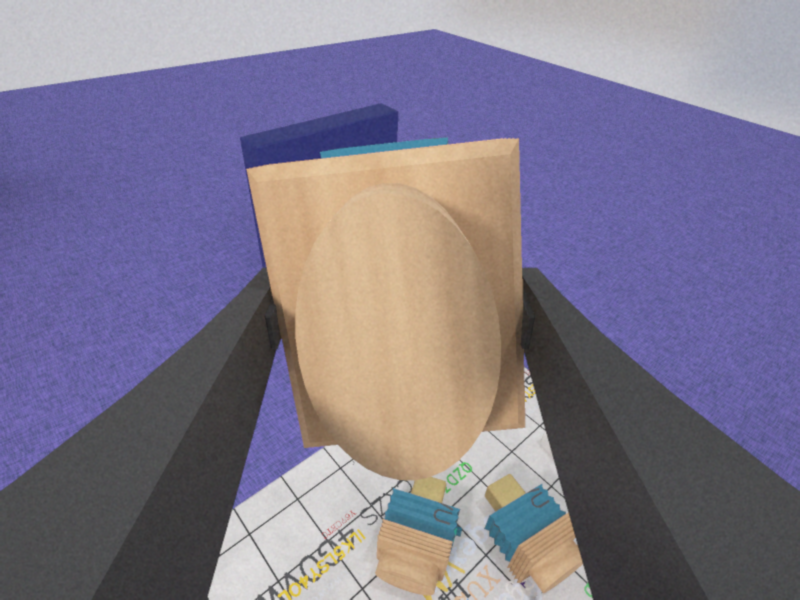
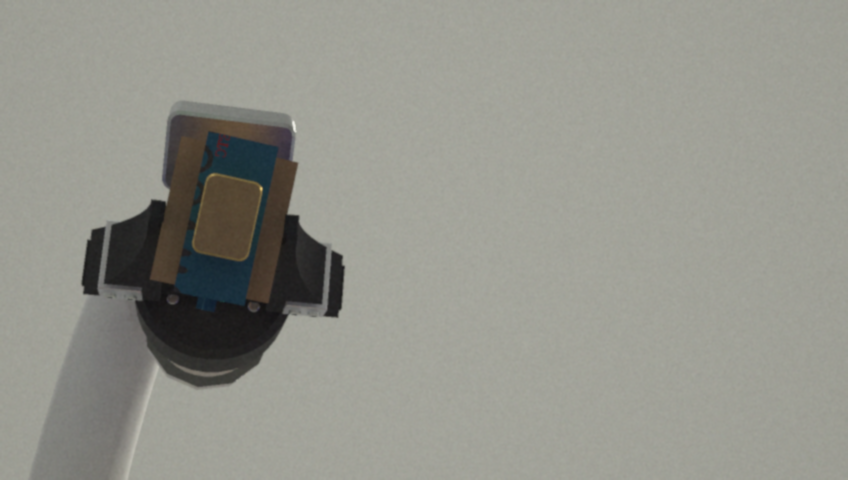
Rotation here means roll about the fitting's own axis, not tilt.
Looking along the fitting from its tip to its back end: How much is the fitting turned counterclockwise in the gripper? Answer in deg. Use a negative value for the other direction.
-6
